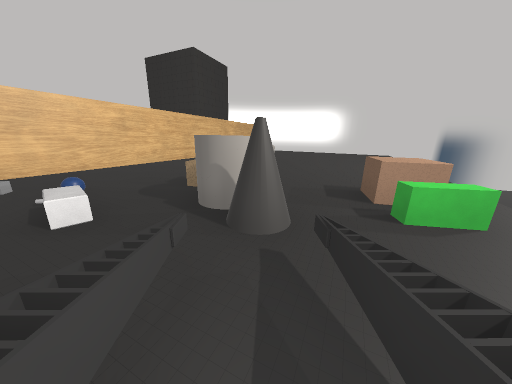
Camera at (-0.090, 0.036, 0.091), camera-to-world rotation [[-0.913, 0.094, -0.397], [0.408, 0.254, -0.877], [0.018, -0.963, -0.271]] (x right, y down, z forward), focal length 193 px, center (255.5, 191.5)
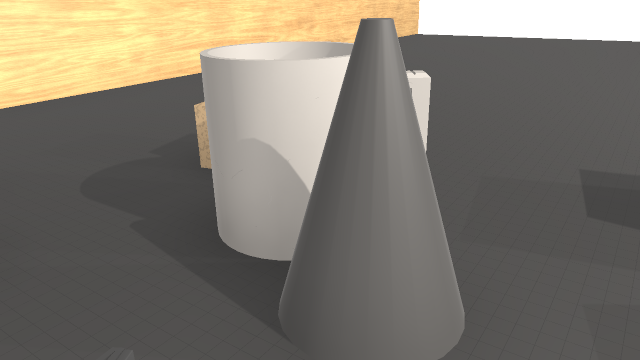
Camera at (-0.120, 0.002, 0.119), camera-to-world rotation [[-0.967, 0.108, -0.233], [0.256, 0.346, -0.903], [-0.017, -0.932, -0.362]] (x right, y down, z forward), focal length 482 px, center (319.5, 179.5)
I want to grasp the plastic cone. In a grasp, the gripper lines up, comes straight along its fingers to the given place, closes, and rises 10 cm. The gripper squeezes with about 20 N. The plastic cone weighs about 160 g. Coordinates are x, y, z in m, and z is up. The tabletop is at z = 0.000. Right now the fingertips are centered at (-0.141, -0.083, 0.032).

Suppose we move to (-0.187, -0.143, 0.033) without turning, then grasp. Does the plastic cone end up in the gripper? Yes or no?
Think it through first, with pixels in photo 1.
Open fingertips: (225, 192) and (310, 193)
Their height above the table: 0.033 m
Way in: clear.
The fingers overlap it by 0.025 m from their tips.
Width at the pads: 0.056 m
Once gripped, the pads press on it about 20° from head-on.
Weight: about 160 g
Center of mass: (259, 192)
The pads can hold that.
Answer: Yes
